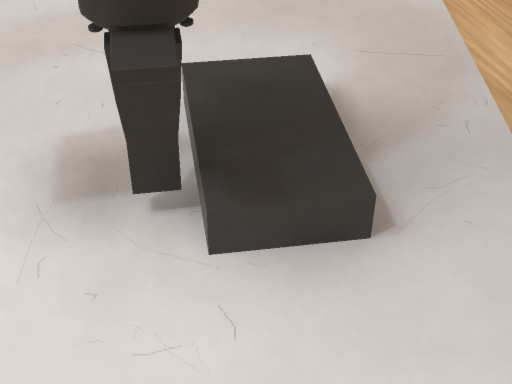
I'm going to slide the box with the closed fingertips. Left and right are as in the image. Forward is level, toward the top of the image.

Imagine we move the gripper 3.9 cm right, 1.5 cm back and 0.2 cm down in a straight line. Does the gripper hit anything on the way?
Yes.
